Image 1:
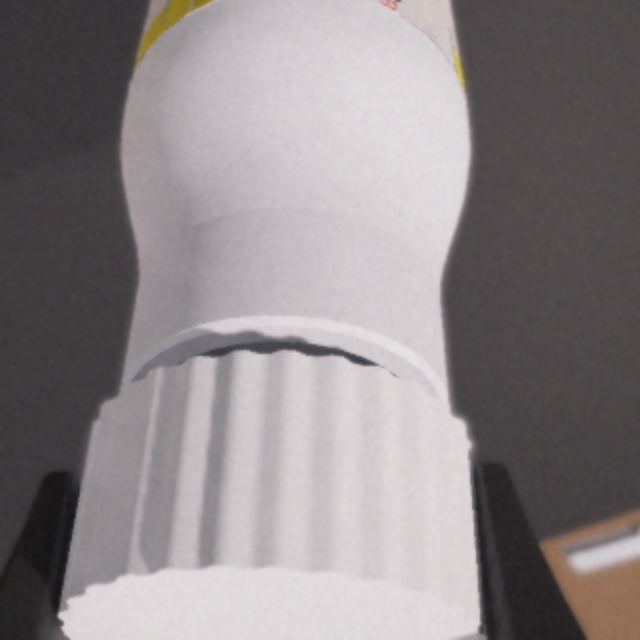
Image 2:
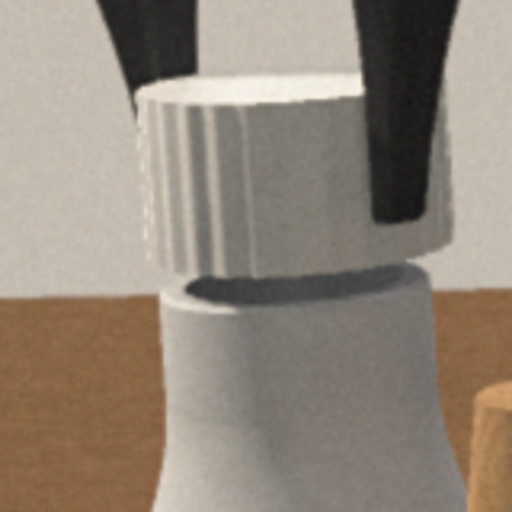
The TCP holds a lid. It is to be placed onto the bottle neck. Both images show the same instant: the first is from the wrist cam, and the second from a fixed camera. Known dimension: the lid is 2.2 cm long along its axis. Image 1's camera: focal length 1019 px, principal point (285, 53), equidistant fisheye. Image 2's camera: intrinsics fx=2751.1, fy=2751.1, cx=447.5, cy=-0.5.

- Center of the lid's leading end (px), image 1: (280, 460)
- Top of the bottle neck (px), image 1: (283, 421)
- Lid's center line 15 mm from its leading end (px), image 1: (273, 588)
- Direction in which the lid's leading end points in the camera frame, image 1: [0.04, -0.60, 0.80]
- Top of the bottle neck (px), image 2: (294, 280)
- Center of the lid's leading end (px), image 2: (301, 246)
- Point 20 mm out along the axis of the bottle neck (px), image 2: (284, 127)
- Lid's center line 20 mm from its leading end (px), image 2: (291, 94)
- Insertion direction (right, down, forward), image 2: [0.06, 0.99, 0.09]
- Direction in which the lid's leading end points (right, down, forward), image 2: [0.06, 0.99, 0.09]
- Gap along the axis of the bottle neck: 4 mm
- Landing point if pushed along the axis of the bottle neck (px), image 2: (303, 278)
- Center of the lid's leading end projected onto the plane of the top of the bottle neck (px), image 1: (282, 427)
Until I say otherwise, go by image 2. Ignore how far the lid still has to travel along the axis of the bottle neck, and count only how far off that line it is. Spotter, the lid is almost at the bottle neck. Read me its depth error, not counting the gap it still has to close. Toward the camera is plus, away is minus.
-1 mm
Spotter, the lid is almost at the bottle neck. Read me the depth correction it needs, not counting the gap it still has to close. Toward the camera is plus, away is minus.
+1 mm
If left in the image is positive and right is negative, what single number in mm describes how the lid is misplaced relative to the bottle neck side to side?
-1 mm
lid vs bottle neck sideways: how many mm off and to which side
1 mm, right
